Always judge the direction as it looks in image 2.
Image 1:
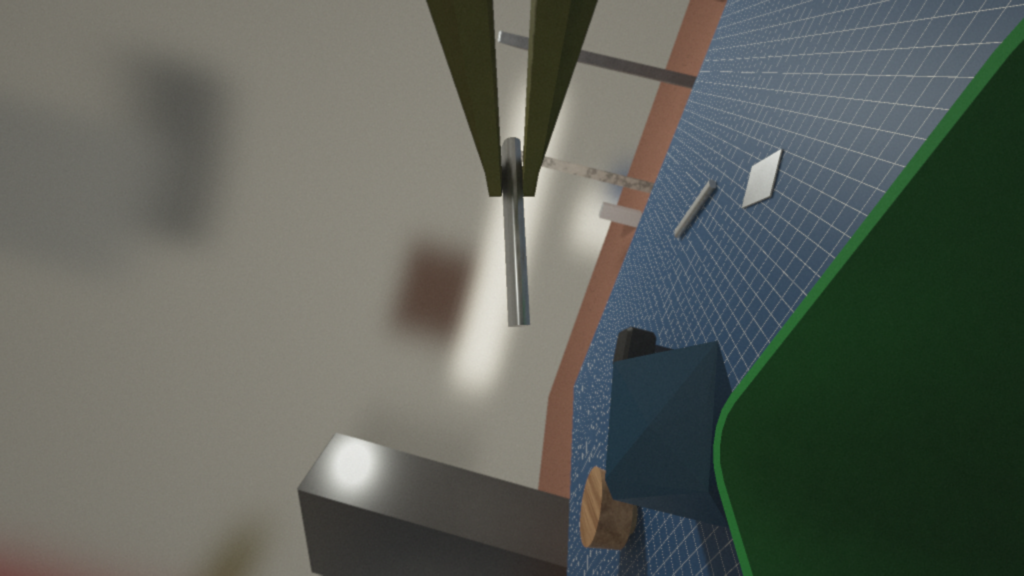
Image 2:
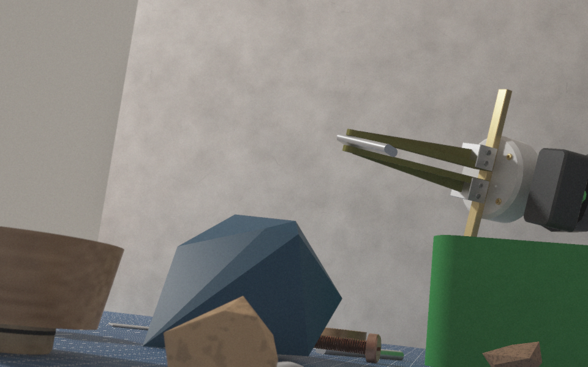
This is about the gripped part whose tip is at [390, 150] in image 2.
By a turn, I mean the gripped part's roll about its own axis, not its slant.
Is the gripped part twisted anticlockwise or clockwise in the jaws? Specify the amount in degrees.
clockwise, 15 degrees
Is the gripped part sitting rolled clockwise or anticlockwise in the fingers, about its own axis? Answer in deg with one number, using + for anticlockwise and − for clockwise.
-15
